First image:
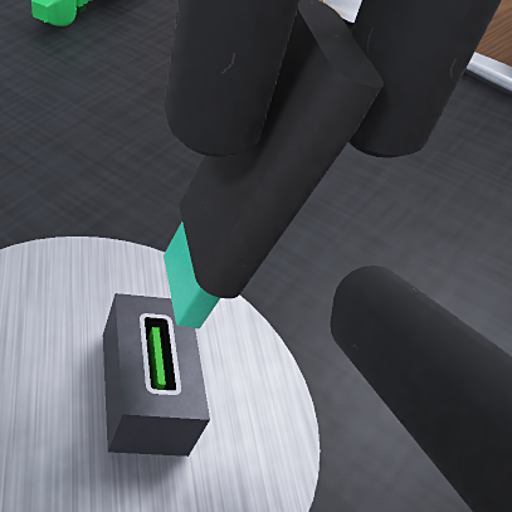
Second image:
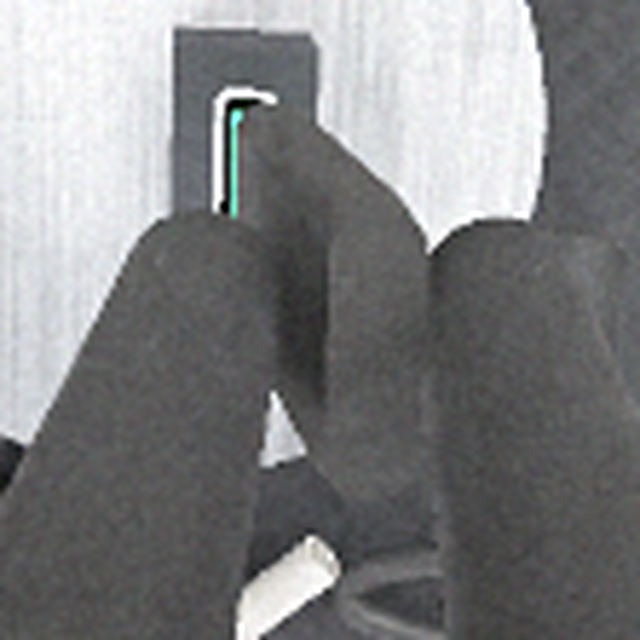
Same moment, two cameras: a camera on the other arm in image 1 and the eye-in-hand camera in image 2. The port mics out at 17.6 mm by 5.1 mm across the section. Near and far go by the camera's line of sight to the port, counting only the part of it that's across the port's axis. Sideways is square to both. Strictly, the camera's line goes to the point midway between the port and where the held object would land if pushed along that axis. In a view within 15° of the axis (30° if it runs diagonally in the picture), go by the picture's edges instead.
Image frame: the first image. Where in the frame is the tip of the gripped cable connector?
(180, 290)
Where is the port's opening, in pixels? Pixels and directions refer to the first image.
(159, 352)
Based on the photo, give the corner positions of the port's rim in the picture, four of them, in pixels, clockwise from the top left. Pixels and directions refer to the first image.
(143, 316), (167, 319), (176, 391), (151, 389)
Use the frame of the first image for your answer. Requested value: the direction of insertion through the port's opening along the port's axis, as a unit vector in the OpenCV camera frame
[-0.19, 0.65, 0.73]
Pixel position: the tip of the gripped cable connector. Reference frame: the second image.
(251, 192)
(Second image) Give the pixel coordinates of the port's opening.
(243, 173)
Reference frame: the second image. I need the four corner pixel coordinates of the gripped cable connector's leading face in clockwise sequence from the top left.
(228, 112), (273, 110), (272, 269), (229, 271)
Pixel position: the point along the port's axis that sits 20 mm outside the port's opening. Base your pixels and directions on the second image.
(252, 219)
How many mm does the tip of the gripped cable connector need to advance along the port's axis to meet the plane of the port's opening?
16.4 mm
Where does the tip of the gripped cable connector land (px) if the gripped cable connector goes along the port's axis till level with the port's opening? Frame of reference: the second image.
(243, 156)
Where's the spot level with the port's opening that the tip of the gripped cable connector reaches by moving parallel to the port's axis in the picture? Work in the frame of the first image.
(158, 344)
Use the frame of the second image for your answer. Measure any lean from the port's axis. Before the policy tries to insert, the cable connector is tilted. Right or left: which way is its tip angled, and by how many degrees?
Left, 8 degrees
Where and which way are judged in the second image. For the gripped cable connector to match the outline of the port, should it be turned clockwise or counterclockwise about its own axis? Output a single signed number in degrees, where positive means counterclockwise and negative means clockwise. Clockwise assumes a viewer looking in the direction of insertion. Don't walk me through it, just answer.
-2
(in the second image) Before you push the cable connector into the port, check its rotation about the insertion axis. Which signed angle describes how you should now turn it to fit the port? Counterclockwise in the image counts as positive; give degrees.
-2°
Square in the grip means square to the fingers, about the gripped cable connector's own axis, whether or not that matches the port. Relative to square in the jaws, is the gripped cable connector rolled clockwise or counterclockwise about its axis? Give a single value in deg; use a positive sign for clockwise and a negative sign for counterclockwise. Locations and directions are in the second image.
0
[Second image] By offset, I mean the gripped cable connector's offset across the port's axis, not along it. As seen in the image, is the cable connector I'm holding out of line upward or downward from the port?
upward
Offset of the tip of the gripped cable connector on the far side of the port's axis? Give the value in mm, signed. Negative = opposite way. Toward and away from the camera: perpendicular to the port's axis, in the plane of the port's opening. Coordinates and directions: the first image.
+1.8
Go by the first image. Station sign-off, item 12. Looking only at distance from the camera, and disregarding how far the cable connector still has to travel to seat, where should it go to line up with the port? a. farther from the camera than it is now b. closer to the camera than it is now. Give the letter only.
b
